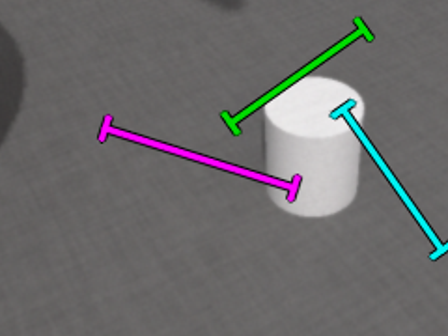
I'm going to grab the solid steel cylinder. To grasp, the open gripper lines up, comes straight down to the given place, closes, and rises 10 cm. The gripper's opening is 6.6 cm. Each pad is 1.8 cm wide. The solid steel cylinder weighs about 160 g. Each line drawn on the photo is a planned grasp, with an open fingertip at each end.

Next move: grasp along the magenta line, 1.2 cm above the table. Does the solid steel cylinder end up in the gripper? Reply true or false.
false
